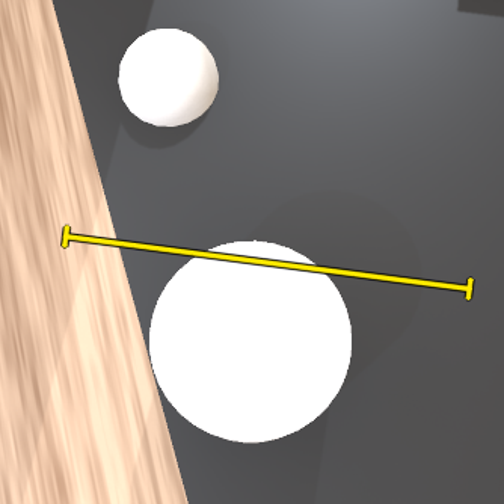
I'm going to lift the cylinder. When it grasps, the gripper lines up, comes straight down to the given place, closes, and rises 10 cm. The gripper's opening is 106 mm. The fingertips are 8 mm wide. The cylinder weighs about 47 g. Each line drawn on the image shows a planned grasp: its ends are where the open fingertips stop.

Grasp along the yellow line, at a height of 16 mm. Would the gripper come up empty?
Yes
